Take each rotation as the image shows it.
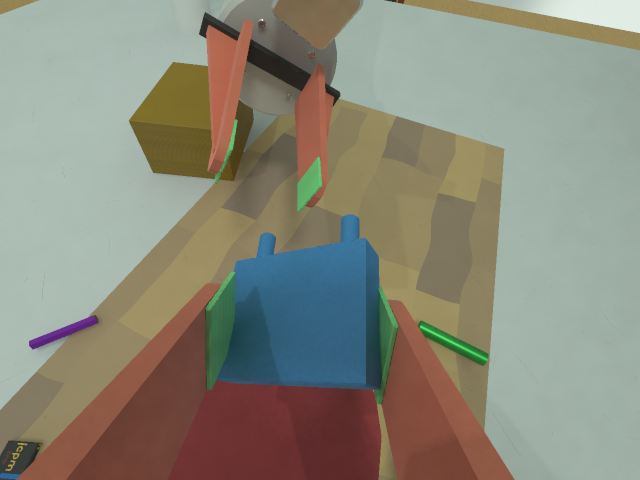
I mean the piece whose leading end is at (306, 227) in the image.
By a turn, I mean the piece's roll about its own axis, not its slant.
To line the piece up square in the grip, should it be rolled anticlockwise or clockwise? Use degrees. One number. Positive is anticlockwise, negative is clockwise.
-32

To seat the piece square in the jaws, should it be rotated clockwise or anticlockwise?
Clockwise

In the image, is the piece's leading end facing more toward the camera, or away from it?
Away
